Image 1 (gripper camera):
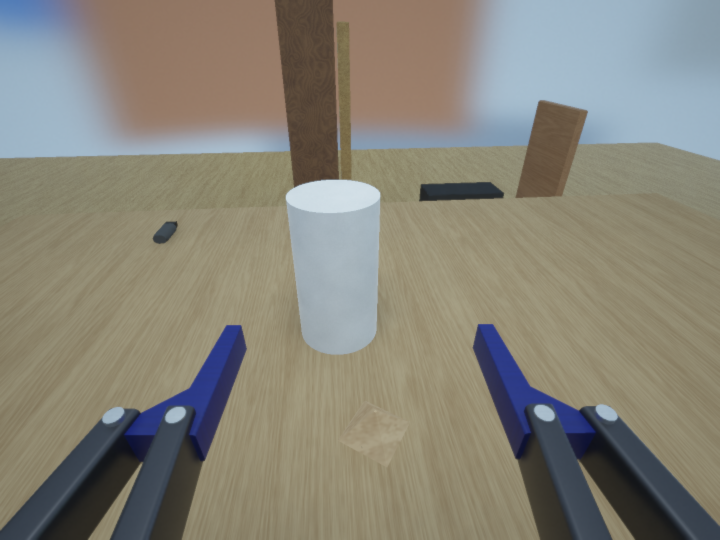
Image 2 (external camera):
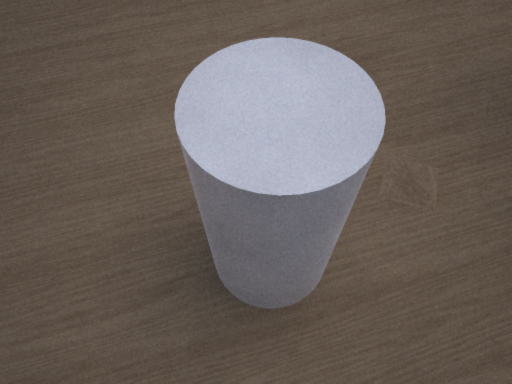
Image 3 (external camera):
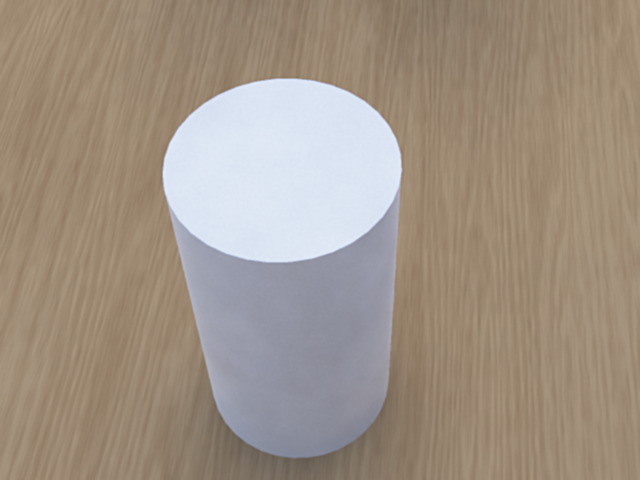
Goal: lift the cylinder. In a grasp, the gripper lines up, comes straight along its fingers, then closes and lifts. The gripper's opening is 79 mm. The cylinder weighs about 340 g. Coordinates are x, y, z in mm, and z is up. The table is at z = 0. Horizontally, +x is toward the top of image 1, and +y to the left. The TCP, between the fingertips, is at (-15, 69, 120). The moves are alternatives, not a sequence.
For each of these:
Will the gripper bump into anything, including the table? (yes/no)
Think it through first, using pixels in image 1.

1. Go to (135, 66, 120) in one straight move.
Path of the gripper's tip: (359, 337) to (363, 189)
Height above the table: 120 mm to 120 mm
After 118 mm, a finger hits the cylinder at (299, 208).
Answer: yes

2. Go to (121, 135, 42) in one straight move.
Path of the gripper's tip: (359, 337) to (275, 292)
Height above the table: 120 mm to 42 mm
After 140 mm, a finger hits the cylinder at (338, 290).
Answer: yes
